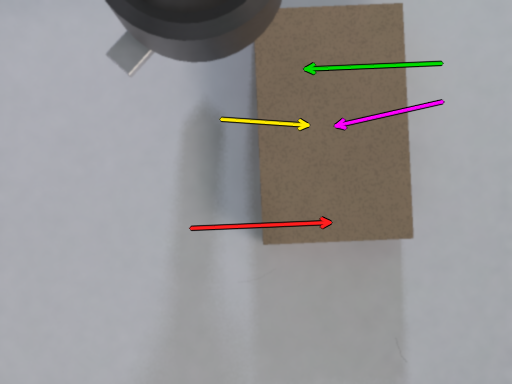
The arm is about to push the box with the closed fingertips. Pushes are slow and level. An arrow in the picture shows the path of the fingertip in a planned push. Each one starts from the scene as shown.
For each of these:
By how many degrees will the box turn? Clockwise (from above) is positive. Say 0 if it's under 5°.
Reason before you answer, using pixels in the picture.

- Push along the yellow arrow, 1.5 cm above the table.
Center of mass: (330, 127)
Path: (221, 119) to (307, 125)
The line of the push goes through the center of mass.
That leaves almost no lever to turn it.
Answer: 0

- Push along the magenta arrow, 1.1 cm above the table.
Center of mass: (330, 127)
Path: (442, 101) to (336, 125)
The line of the push goes through the center of mass.
That leaves almost no lever to turn it.
Answer: 0
